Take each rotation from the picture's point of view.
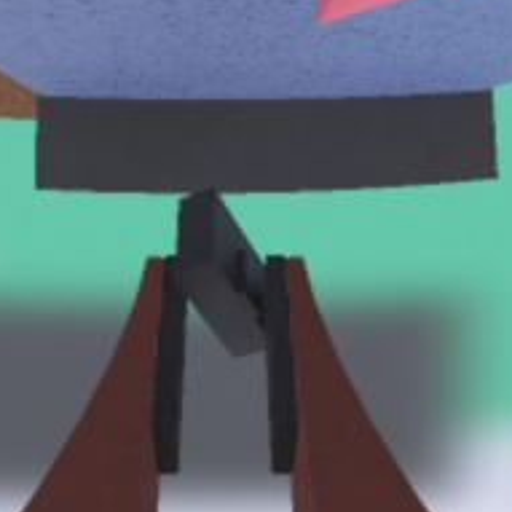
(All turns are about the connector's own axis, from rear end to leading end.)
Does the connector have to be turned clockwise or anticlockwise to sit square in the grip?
Clockwise

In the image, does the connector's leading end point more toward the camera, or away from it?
Away
